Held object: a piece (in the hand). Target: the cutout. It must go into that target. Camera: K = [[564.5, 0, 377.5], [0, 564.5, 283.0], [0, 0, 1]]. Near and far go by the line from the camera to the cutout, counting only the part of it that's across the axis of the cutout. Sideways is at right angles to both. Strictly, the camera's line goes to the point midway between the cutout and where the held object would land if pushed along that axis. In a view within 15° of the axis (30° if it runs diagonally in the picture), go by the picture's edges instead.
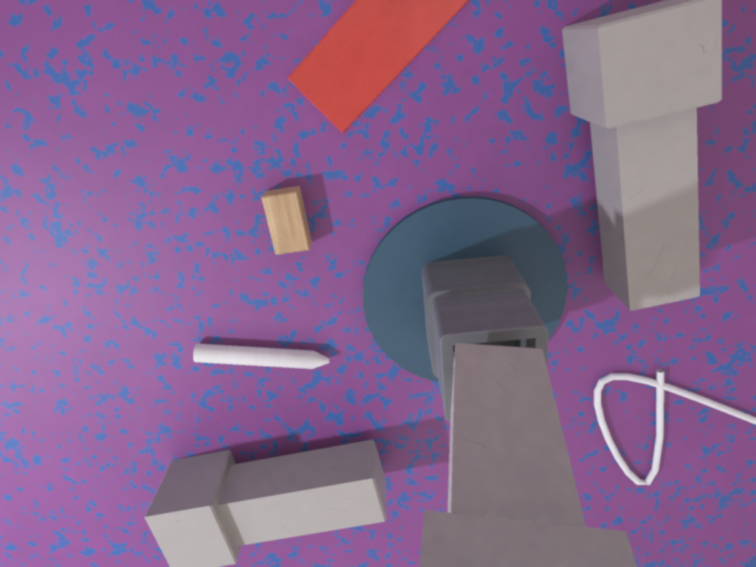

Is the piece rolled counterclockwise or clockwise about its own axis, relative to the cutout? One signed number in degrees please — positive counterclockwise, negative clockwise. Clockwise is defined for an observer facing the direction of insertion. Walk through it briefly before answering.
Across its tip, its midline runs from (456, 376) to (533, 382)
Matched to the cutout, that would run from (456, 380) to (533, 379)
So it's rolled about 6° clockwise
So: -6

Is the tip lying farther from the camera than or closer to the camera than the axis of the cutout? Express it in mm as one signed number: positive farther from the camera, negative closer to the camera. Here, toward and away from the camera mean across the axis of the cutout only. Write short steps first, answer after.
Tip at (494, 379), cutout at (495, 376)
Gap along the axis ≈ 11.6 mm
Pushed straight in, it lands at (488, 363)
Its miss has a component of 14.9 px closer to the camera
Scale that way ≈ 2.18 px/mm
Offset = 14.9 / 2.18 = 6.8 mm
So: -6.8

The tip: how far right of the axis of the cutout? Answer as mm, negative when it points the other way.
-0.5

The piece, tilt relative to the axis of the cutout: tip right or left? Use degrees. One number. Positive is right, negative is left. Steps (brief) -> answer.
Tip at (494, 379)
50 mm back along its center line: (503, 478)
If it were straight, that would be at (527, 477)
The difference has a component of 23.6 px left
At about 3.52 px/mm, that's 23.6 / 3.52 = 6.7 mm
Its rear end leans asin(6.7 / 50) = 8° that way, so its tip points right
So: +8

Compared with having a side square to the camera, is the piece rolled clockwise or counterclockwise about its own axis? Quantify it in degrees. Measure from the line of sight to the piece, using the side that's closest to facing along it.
clockwise, 9°
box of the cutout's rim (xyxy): [452, 338, 535, 413]
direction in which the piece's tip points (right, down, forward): [0.14, -0.41, 0.90]
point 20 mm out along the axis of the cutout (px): (505, 407)
